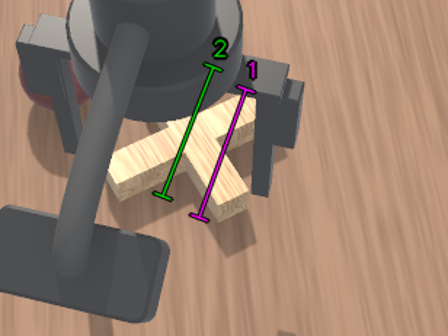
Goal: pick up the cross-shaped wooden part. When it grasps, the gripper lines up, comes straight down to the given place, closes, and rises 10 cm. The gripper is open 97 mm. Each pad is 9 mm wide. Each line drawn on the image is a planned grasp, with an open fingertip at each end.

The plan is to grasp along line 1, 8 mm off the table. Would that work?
Yes
